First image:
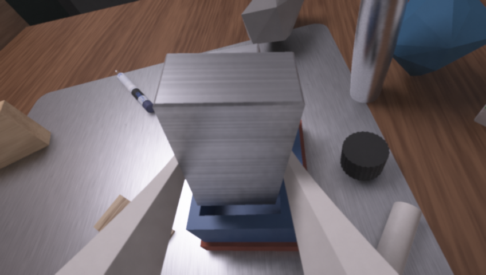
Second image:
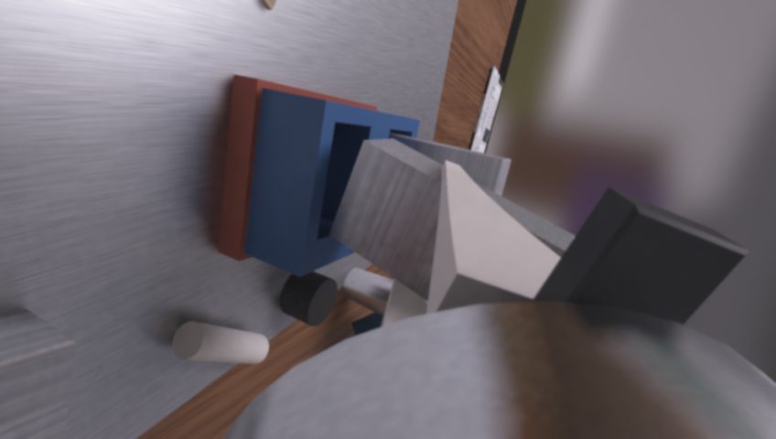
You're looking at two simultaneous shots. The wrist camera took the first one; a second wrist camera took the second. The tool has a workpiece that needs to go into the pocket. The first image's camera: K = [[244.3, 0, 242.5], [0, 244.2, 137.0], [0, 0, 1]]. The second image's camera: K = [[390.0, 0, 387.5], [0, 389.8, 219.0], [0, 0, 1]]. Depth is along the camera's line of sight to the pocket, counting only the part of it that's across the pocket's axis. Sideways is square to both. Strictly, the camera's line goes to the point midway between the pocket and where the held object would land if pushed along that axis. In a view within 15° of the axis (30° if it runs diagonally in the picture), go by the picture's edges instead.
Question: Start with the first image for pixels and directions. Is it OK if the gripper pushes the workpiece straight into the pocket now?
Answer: No. Swing the workpiece's tail end 11° left and 8° away from the camera, pivoting on its tip. Twist it 4° clockwise, as seen from its tail end. Then push it straight in.
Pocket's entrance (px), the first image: (239, 190)
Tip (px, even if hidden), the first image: (236, 185)
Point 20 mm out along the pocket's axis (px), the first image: (229, 173)
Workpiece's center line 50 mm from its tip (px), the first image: (232, 124)
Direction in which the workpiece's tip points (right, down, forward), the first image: [0.00, 0.57, 0.82]
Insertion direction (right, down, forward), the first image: [0.24, 0.58, 0.78]
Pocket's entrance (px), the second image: (345, 181)
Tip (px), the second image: (360, 185)
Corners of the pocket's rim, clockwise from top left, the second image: (335, 121), (371, 126), (352, 228), (316, 240)
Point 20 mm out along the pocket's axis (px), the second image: (392, 194)
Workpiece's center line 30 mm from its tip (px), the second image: (428, 226)
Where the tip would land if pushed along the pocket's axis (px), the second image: (345, 181)
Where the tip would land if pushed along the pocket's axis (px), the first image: (239, 190)

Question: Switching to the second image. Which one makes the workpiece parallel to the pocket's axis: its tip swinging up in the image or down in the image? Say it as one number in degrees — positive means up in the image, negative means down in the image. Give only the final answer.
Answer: -14
